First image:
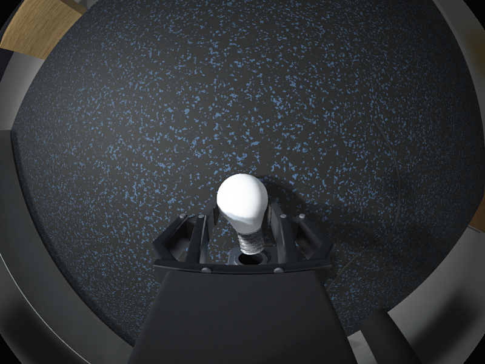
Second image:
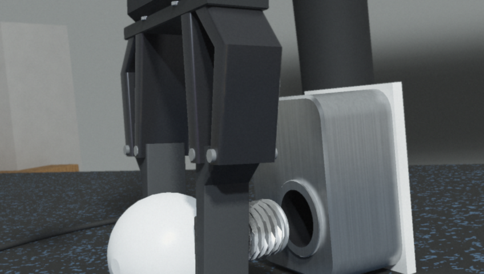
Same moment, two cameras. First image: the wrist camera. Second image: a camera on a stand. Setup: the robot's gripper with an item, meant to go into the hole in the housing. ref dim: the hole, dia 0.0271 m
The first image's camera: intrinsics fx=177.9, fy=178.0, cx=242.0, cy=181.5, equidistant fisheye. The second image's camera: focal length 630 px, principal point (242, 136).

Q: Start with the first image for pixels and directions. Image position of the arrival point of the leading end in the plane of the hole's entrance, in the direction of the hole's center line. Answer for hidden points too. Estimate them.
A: (252, 257)

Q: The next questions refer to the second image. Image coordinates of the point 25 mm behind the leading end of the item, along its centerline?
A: (228, 237)

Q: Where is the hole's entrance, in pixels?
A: (296, 218)

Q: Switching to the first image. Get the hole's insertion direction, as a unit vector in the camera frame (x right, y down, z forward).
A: [0.00, 0.98, 0.20]

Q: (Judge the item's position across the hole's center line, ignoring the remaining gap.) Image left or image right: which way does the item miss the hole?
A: Image right

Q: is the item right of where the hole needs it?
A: yes

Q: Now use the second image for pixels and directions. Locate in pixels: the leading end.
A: (271, 225)

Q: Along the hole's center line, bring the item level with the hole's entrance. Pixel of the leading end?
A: (294, 221)

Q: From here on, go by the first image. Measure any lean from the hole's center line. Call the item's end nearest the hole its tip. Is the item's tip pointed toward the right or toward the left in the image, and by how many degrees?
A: Toward the right, 12°

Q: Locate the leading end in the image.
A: (253, 248)

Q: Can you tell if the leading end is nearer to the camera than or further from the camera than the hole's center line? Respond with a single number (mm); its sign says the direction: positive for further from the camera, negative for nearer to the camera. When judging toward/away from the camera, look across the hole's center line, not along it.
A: 1.6

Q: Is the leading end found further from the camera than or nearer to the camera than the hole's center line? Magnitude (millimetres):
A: 1.6 mm further

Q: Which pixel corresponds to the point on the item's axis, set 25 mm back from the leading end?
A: (248, 227)

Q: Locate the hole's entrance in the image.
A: (250, 258)

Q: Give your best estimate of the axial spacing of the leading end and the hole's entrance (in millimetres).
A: 12.6

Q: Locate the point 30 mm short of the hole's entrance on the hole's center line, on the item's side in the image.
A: (251, 234)

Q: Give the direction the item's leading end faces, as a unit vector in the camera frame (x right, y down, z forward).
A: [0.20, 0.96, 0.19]

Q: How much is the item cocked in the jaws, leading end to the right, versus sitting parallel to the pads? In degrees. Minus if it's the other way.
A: 12
